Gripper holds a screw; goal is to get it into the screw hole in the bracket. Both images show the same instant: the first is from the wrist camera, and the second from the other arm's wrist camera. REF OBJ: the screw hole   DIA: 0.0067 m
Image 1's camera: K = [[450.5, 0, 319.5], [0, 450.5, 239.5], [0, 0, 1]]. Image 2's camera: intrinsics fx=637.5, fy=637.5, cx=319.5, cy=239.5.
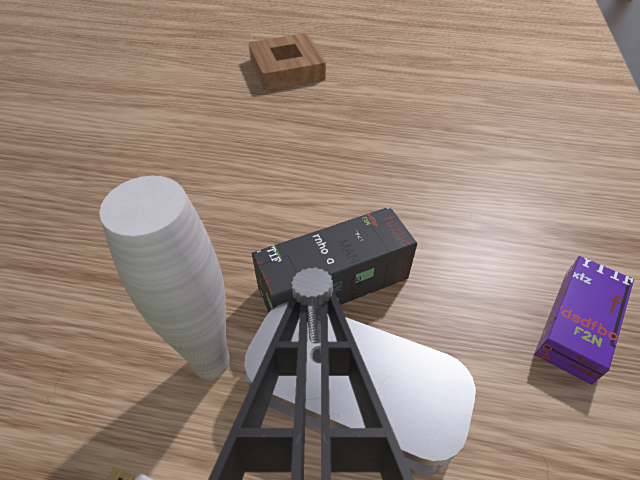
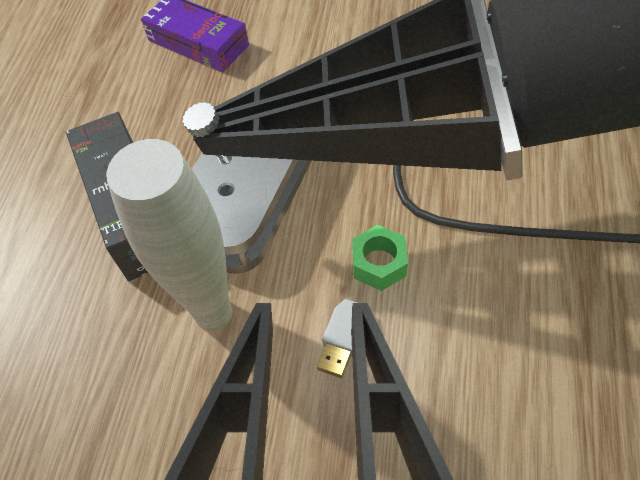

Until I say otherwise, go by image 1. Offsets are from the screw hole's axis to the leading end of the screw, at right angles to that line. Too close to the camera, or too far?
Too close.
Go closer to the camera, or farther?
Farther.
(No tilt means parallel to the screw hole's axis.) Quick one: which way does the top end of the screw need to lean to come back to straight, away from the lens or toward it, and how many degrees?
Toward the lens, 10°
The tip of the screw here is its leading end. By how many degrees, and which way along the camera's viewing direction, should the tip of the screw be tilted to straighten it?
10° away from the camera
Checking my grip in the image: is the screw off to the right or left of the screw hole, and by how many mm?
Left, 1.2 mm
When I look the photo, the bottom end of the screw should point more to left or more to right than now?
left
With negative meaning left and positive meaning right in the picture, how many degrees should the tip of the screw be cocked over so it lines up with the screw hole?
-3°
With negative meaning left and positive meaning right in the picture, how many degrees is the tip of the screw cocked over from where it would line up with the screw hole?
3°
